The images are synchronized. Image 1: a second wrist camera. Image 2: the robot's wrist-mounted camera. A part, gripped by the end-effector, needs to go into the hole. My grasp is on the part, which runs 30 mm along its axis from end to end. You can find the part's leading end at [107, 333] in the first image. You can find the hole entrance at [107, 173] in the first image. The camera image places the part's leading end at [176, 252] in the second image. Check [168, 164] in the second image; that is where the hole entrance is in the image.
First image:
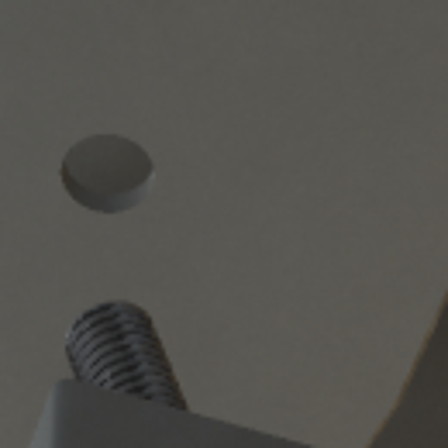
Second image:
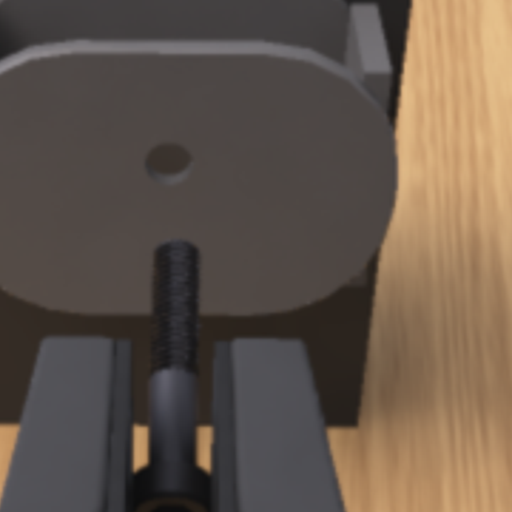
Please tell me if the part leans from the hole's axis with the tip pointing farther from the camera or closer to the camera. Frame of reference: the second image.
Closer
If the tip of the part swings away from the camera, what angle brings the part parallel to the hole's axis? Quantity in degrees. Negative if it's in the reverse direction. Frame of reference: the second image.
+19
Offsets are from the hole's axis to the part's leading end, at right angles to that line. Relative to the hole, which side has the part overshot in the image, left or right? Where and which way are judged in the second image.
Right
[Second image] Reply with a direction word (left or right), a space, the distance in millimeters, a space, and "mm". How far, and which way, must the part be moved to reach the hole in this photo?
left 0.9 mm
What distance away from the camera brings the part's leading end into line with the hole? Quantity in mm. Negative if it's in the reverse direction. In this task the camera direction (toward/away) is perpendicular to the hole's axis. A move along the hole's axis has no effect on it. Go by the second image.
-0.5
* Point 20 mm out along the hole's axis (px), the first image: [90, 384]
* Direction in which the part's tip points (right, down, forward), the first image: [-0.30, -0.73, 0.62]
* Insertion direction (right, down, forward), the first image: [0.00, -0.68, 0.74]
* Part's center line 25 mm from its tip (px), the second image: [172, 465]
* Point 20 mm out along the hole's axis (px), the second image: [167, 268]
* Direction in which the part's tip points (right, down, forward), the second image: [0.02, -0.88, 0.47]
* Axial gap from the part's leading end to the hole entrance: 16.5 mm
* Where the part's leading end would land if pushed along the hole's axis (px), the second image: [177, 167]
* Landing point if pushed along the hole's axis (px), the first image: [120, 163]
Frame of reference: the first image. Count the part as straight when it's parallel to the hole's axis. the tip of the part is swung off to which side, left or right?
left
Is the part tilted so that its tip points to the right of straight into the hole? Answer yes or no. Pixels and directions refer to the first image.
no
